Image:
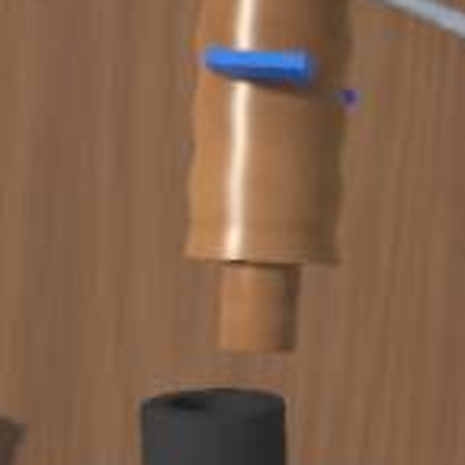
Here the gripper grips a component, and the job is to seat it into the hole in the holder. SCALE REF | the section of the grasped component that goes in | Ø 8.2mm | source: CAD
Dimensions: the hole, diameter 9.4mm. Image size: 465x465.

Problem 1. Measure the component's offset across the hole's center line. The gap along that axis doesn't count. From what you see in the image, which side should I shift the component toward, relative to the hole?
The left
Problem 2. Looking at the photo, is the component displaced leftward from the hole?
No
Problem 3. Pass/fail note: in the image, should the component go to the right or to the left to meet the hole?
To the left
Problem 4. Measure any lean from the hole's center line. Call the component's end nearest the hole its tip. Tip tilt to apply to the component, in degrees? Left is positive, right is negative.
-5°
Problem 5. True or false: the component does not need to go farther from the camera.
True
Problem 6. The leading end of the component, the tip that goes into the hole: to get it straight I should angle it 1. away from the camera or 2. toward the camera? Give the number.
1
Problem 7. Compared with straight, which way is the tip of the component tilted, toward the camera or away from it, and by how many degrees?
Toward the camera, 5°
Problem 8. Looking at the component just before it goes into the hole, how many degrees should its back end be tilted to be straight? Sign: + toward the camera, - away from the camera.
+5°
